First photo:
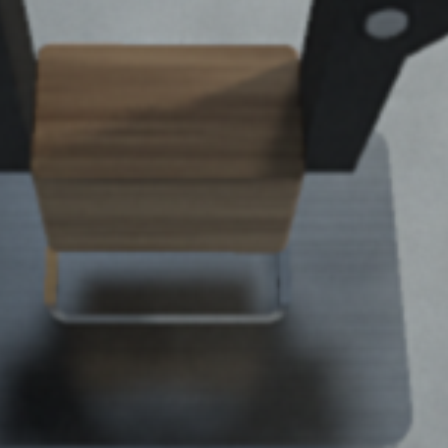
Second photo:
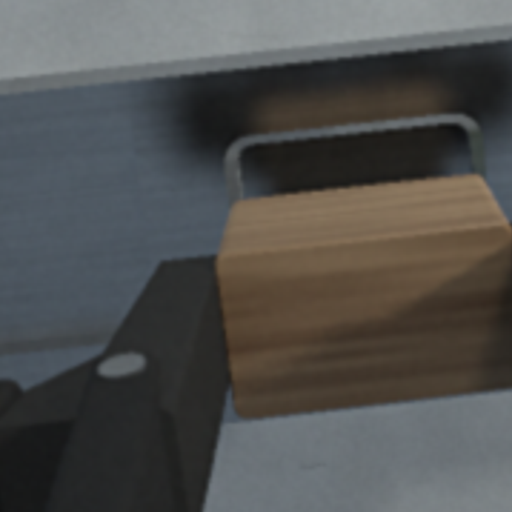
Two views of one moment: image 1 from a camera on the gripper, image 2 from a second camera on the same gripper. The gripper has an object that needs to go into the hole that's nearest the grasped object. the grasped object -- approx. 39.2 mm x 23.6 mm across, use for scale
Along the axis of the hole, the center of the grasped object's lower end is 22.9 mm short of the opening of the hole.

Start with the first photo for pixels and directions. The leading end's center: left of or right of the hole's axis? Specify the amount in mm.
0 mm
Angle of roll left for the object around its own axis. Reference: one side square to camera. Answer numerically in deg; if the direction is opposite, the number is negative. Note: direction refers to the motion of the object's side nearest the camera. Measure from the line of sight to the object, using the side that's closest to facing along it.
0
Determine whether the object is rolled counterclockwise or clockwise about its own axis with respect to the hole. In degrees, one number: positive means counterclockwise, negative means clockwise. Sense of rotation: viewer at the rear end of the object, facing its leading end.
0
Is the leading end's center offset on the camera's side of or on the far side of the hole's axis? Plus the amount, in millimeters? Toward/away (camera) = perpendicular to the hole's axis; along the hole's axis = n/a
1 mm to the camera's side
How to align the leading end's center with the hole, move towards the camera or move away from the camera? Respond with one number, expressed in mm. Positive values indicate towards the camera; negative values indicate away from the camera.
-1
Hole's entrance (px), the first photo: (168, 247)
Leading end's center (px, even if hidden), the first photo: (167, 189)
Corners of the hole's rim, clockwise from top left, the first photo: (59, 186), (276, 186), (282, 312), (54, 312)
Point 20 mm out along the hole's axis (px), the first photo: (168, 193)
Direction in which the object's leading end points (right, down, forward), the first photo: [-0.01, 0.36, 0.93]
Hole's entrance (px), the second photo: (359, 207)
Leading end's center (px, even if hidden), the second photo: (364, 259)
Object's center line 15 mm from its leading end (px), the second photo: (369, 299)
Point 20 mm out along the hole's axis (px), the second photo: (364, 247)
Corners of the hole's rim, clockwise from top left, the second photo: (233, 148), (470, 122), (482, 264), (251, 290)
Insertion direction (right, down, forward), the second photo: [-0.03, -0.17, 0.99]
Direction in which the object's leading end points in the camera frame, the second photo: [-0.04, -0.17, 0.99]
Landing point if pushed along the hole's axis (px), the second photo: (359, 212)
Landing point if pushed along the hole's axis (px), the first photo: (167, 252)
